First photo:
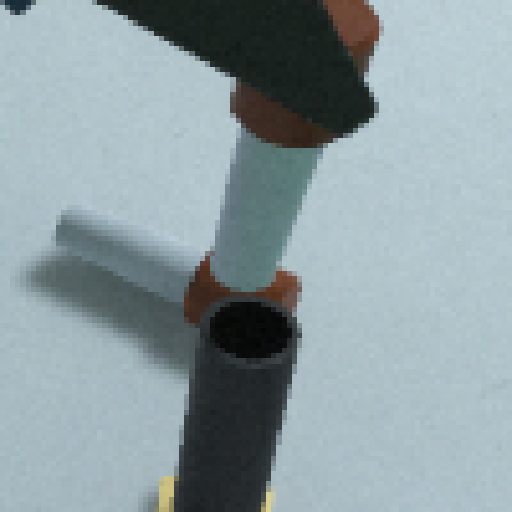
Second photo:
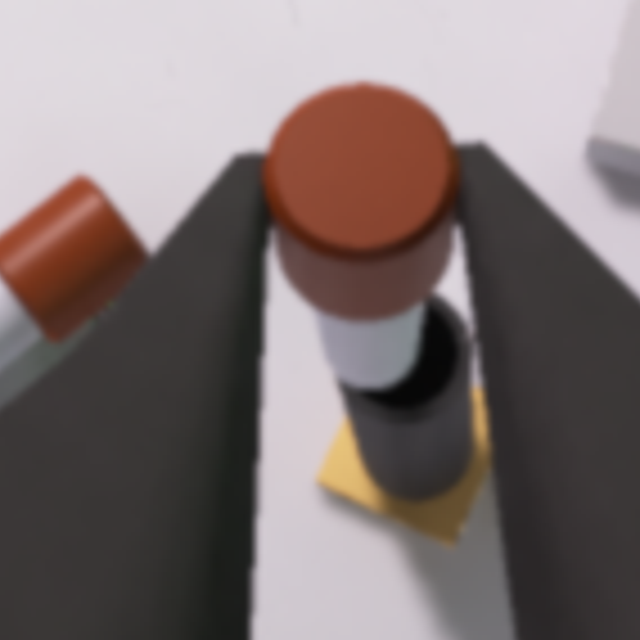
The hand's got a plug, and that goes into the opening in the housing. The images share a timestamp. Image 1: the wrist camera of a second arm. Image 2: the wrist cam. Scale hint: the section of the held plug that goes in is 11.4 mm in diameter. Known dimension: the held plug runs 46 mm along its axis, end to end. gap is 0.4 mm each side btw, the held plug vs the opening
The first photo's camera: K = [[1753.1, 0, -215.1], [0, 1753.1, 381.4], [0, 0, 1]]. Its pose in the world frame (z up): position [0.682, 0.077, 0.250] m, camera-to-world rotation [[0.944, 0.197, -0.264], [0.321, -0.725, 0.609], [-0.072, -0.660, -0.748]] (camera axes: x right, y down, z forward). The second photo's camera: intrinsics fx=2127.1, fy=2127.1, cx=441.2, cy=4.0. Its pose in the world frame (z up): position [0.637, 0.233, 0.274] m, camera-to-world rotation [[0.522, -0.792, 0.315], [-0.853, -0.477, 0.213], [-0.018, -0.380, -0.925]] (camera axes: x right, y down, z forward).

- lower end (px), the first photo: [242, 267]
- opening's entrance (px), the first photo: [249, 330]
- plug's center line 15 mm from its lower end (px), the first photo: [264, 193]
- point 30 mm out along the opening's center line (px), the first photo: [277, 182]
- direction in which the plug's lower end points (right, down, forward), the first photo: [-0.01, 0.65, 0.76]
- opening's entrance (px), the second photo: [402, 353]
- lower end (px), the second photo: [369, 342]
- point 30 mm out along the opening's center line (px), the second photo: [390, 279]
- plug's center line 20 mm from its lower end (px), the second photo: [366, 275]
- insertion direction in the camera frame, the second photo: [0.02, 0.38, 0.92]
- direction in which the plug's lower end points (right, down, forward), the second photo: [-0.02, 0.45, 0.89]
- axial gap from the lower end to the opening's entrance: 11.0 mm
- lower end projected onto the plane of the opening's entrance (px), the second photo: [374, 366]
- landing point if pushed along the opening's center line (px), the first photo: [233, 318]
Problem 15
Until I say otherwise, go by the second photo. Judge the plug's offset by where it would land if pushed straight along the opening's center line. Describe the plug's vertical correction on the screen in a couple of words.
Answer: Move it up
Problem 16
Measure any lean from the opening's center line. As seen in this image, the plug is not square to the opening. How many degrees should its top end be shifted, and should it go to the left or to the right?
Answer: 2 degrees, to the left
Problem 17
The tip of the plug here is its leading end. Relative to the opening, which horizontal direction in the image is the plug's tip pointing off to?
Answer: Left
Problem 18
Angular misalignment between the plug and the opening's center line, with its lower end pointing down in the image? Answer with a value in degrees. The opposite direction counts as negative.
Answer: 4
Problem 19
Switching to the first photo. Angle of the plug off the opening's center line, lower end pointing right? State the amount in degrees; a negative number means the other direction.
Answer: -5
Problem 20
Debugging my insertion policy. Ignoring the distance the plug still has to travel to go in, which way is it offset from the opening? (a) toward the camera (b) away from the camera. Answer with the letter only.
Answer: b
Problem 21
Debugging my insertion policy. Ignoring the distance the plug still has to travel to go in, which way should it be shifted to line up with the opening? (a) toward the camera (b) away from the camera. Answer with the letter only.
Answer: a
